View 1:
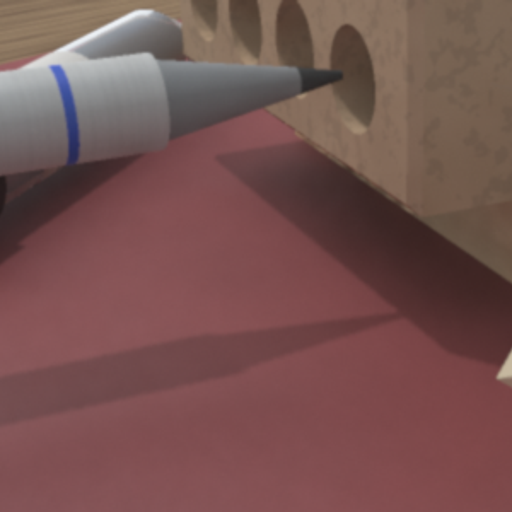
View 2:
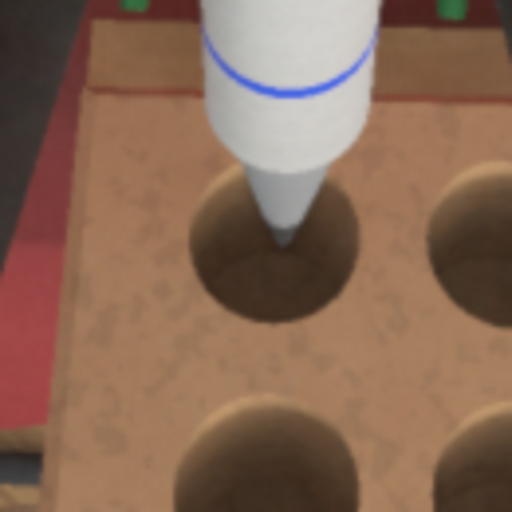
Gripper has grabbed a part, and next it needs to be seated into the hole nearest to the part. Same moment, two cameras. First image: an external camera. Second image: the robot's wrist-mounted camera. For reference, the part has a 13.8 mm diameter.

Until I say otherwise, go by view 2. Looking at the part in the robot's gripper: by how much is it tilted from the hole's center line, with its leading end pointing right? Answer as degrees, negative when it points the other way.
-0.2
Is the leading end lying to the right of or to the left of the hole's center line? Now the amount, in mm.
1 mm right
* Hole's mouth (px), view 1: x=352, y=79
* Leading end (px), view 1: x=341, y=75
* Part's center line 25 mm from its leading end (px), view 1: x=183, y=97
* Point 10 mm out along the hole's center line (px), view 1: x=290, y=88
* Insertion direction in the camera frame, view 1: [0.92, -0.22, 0.32]
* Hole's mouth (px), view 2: x=274, y=237
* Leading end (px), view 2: x=282, y=238
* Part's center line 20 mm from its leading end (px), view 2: x=285, y=143
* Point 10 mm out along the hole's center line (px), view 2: x=275, y=191
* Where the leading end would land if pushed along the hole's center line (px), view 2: x=282, y=244
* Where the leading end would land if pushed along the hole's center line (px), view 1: x=349, y=73
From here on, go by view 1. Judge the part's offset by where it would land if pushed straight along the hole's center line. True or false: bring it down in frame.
True
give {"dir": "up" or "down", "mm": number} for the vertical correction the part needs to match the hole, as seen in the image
{"dir": "down", "mm": 1}
